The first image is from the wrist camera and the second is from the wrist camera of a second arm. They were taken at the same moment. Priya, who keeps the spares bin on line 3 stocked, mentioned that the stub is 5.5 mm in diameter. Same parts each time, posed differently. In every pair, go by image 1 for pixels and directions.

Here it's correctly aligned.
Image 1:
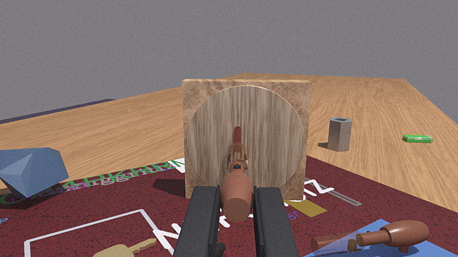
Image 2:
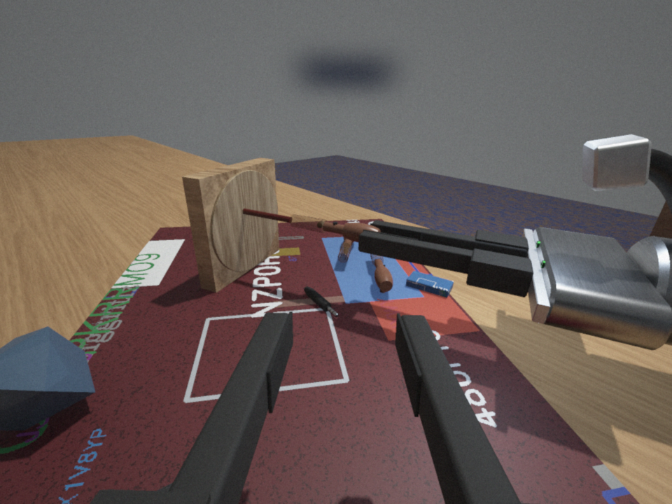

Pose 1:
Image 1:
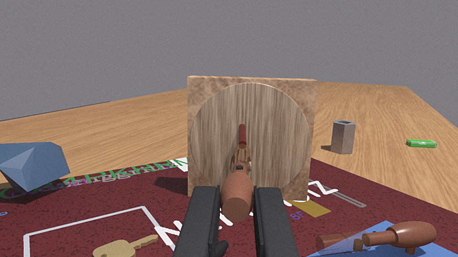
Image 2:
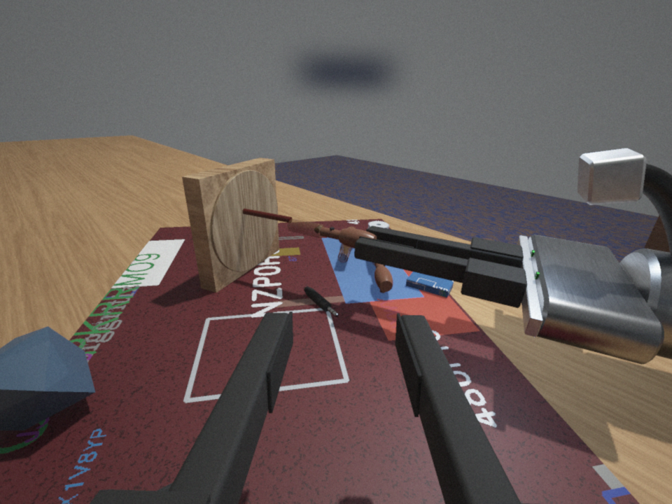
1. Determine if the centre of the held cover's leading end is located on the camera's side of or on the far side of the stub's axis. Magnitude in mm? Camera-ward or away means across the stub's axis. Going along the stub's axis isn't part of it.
4 mm to the far side
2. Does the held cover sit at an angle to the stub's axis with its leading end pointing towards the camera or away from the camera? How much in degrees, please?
0.0°
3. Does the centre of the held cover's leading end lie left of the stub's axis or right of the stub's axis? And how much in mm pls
0 mm
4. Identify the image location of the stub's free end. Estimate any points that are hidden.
(242, 145)
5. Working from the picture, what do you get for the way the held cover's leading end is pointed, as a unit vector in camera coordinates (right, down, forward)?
[0.07, -0.24, 0.97]

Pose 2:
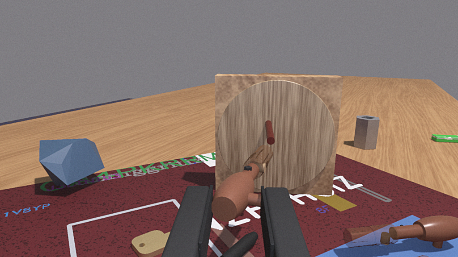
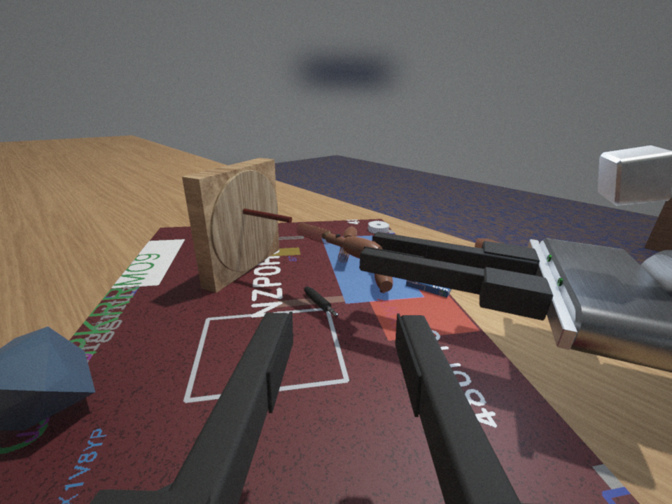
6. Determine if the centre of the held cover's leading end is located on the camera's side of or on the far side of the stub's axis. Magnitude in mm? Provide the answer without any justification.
4 mm to the far side
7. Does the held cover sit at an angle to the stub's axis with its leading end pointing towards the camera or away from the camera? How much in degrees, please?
2.4° away
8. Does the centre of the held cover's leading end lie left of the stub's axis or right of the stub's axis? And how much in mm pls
5 mm left
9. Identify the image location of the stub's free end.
(270, 140)
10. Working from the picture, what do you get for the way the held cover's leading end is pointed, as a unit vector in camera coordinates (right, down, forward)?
[0.32, -0.23, 0.92]

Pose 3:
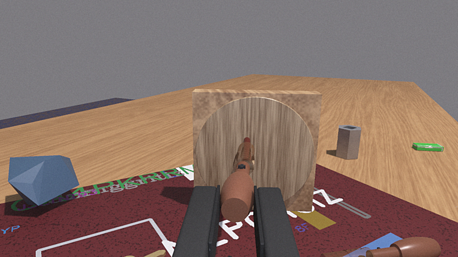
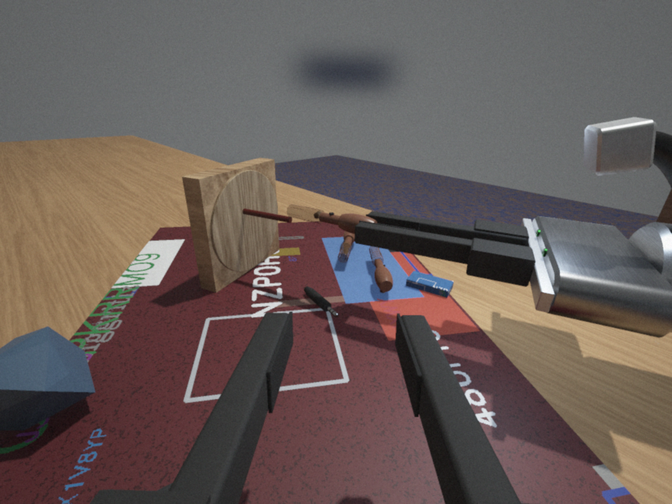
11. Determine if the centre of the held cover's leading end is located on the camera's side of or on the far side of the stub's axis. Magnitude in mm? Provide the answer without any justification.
9 mm to the camera's side
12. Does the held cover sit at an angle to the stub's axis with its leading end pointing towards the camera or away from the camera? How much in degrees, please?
0.1° towards
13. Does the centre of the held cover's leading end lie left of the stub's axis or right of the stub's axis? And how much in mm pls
0 mm
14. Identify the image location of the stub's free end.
(247, 162)
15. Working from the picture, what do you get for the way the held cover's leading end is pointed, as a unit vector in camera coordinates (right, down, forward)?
[0.12, -0.26, 0.96]

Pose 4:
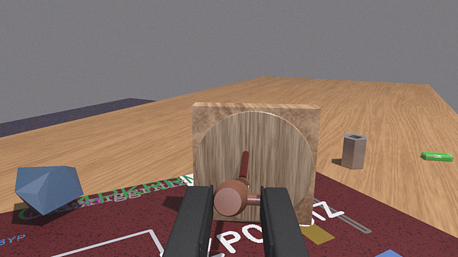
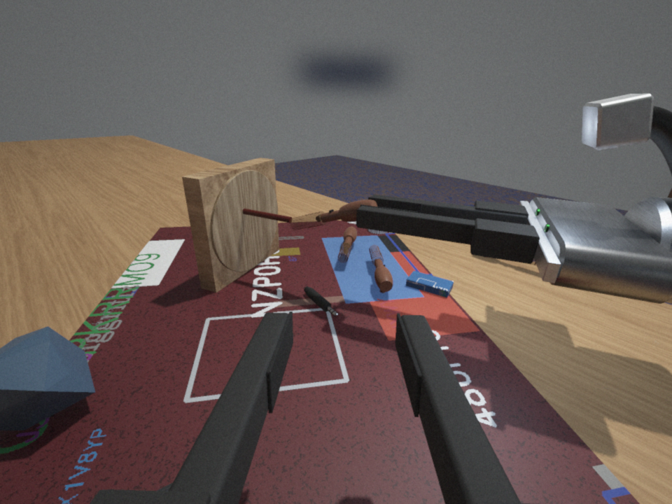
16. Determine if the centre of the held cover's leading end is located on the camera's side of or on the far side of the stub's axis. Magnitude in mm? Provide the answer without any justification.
3 mm to the far side
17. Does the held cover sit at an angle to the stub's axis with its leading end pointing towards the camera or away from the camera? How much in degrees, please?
19.9° away
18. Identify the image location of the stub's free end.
(242, 179)
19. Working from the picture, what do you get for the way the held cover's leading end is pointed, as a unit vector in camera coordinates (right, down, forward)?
[0.12, 0.09, 0.99]

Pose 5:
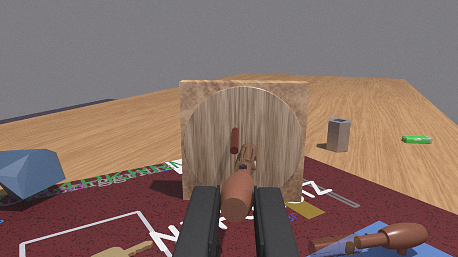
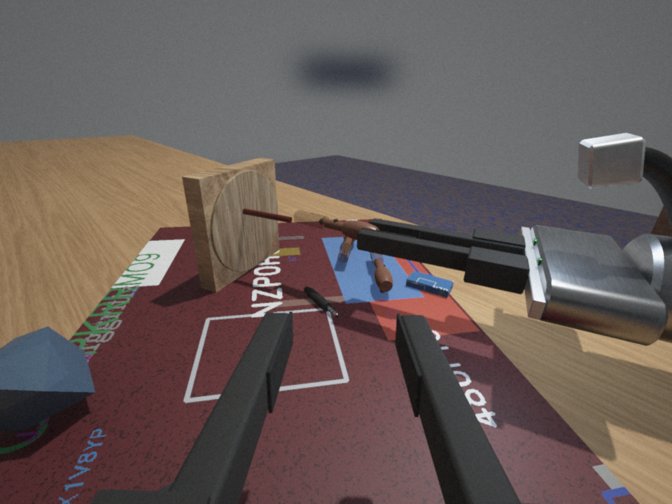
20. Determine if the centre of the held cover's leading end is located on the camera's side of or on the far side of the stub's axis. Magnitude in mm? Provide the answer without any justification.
0 mm
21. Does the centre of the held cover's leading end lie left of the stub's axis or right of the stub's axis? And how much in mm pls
10 mm right
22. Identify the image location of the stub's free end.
(234, 150)
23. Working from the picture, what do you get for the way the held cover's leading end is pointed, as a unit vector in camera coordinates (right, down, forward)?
[0.14, -0.25, 0.96]
